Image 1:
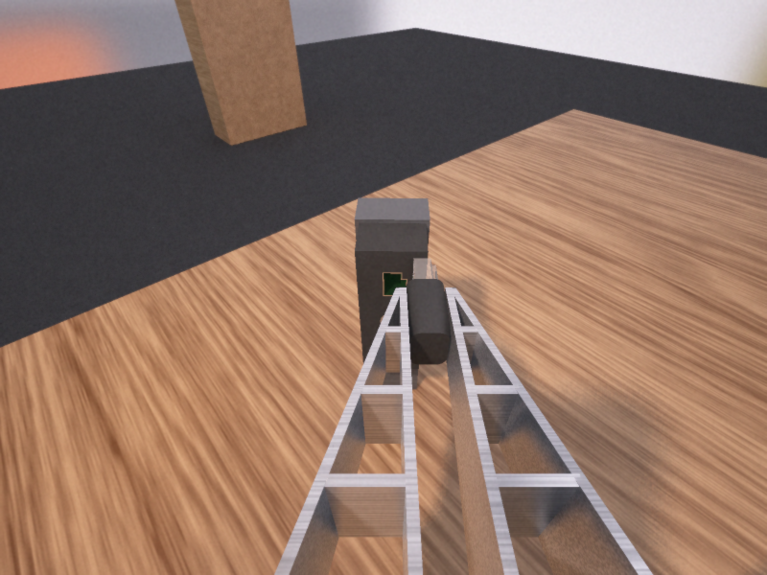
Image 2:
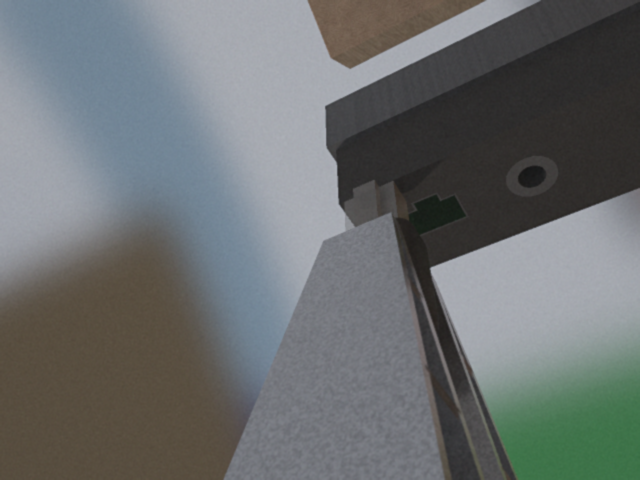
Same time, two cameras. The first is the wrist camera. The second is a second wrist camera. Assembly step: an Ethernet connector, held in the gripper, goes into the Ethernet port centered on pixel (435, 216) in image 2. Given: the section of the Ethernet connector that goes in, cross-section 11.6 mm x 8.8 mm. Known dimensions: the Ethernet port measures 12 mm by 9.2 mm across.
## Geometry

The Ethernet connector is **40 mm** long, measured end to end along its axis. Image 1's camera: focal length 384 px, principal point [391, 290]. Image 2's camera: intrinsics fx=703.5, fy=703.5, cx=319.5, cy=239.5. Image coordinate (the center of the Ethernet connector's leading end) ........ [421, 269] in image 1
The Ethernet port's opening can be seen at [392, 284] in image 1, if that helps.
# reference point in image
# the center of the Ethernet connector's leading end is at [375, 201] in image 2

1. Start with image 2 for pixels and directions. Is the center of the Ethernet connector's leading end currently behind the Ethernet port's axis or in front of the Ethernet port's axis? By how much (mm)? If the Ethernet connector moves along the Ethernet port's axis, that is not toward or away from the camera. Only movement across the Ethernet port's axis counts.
in front, 8.1 mm
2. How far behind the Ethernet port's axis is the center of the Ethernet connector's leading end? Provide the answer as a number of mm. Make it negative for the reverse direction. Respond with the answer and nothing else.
-8.1
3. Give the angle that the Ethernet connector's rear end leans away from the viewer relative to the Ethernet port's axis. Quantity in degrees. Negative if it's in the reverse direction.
-1
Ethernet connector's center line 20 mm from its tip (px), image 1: [424, 305]
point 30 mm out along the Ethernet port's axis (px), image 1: [390, 340]
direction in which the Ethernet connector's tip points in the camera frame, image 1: [0.00, -0.67, 0.74]
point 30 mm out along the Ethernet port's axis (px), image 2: [455, 319]
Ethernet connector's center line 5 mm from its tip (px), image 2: [376, 216]
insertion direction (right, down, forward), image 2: [-0.01, -0.68, 0.73]
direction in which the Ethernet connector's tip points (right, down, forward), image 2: [0.00, -0.67, 0.74]
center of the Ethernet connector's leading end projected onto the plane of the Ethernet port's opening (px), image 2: [374, 197]
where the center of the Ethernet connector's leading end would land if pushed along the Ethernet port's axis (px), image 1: [421, 267]
